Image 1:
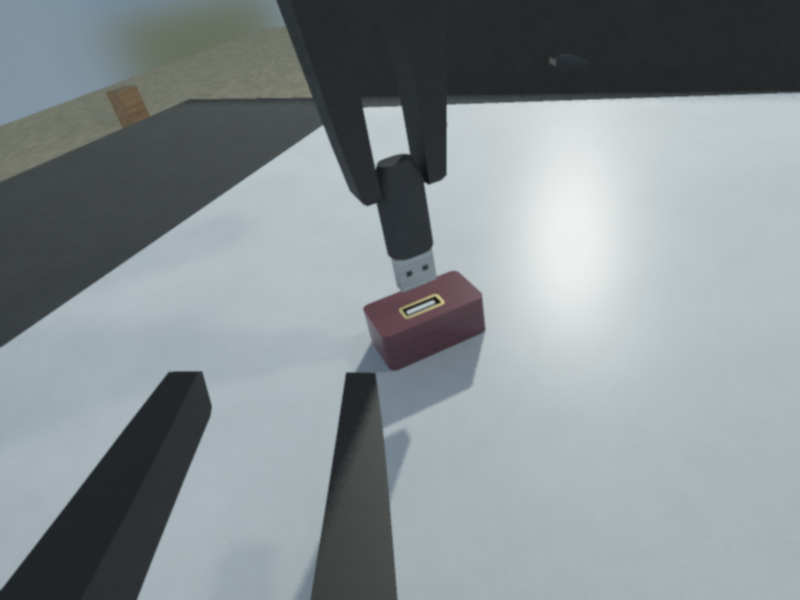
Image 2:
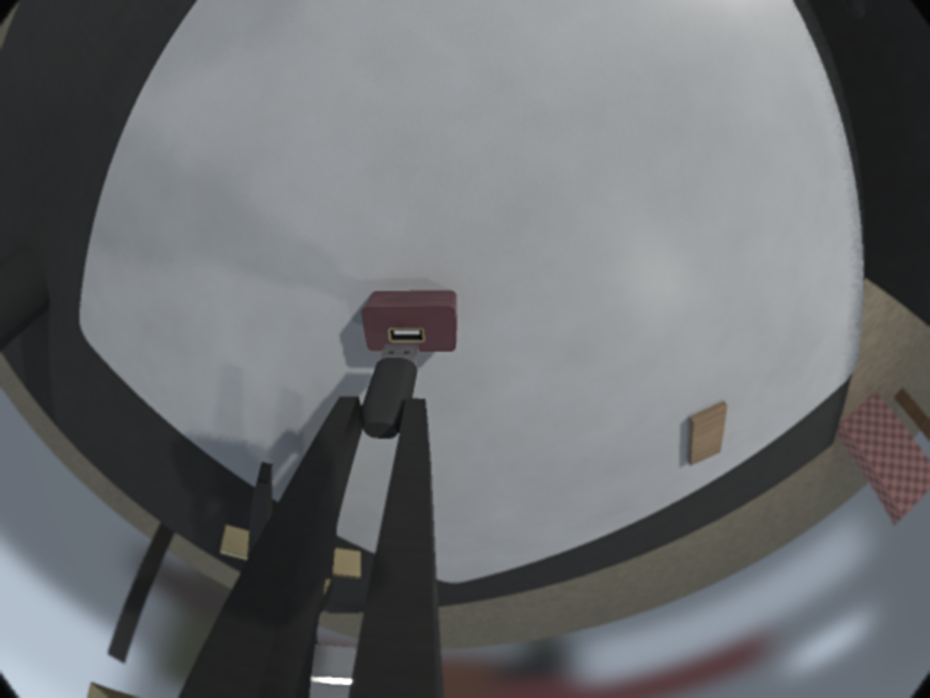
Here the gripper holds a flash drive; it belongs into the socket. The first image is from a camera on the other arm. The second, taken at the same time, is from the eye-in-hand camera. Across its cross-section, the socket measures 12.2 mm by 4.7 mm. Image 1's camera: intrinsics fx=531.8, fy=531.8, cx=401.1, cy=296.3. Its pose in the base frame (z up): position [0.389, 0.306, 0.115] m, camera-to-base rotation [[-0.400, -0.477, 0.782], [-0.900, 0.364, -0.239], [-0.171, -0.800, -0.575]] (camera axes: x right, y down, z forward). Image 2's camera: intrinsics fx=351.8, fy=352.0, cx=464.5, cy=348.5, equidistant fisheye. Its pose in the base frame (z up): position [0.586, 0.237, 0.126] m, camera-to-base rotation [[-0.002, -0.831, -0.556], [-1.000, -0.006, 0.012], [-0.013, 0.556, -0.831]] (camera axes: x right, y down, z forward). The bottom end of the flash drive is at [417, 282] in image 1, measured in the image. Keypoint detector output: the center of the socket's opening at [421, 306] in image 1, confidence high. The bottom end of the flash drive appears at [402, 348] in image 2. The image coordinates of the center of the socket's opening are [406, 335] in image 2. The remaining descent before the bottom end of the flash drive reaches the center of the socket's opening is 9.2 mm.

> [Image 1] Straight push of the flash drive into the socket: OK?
Yes. It's lined up and straight, so guide it straight in.
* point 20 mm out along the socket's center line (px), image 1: [411, 252]
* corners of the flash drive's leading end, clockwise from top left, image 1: [396, 286], [431, 272], [437, 279], [402, 293]
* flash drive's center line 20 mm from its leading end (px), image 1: [406, 225]
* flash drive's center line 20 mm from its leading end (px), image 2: [392, 384]
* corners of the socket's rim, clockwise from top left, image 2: [390, 329], [421, 329], [422, 340], [391, 340]
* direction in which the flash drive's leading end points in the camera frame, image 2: [0.01, -0.56, 0.83]
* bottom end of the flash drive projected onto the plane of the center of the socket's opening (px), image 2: [406, 335]
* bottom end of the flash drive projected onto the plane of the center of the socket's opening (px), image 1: [421, 306]

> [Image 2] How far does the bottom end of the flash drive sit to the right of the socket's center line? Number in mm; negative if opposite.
-0.1

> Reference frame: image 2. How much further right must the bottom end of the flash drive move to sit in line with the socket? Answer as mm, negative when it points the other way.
0.1
